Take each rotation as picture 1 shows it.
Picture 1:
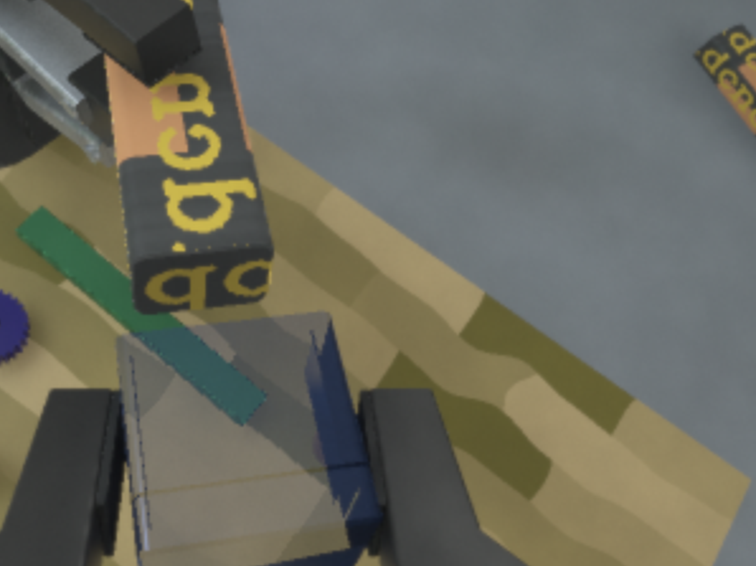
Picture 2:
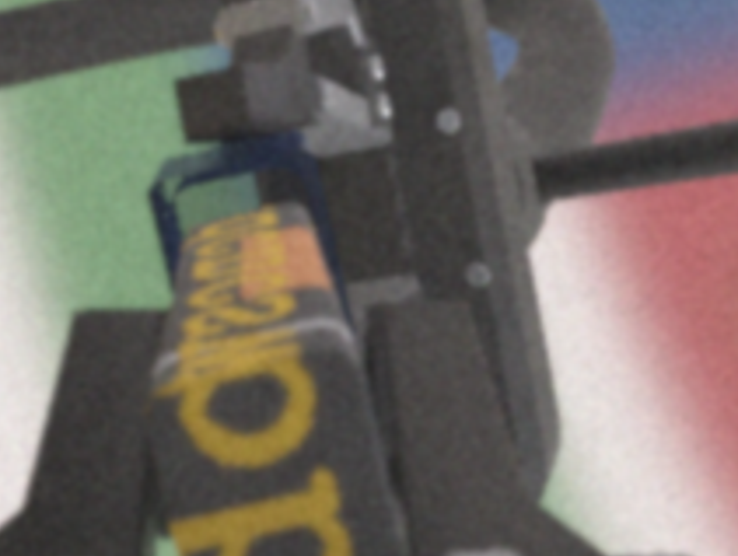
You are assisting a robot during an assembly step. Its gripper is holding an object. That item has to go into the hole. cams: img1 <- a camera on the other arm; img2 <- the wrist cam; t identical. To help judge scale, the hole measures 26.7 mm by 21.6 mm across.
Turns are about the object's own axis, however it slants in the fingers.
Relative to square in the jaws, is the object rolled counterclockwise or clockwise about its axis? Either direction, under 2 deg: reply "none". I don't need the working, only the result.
clockwise
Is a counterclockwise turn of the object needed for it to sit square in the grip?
yes
